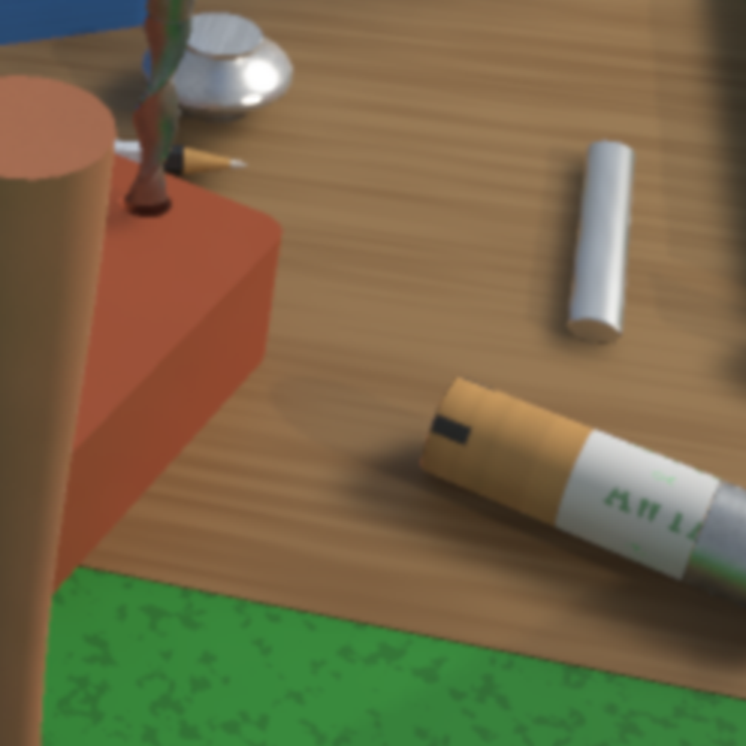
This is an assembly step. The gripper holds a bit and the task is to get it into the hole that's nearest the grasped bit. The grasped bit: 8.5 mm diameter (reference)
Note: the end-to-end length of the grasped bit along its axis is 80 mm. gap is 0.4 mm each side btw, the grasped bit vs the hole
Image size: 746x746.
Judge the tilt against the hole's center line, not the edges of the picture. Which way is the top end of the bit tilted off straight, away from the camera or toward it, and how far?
Toward the camera, 6 degrees

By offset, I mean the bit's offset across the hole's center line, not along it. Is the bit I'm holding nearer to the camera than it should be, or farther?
It's nearer than it should be.

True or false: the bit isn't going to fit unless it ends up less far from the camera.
False

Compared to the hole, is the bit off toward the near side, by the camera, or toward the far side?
Toward the near side, 3.3 mm.

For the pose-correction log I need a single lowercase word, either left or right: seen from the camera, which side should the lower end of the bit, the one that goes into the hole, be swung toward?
right
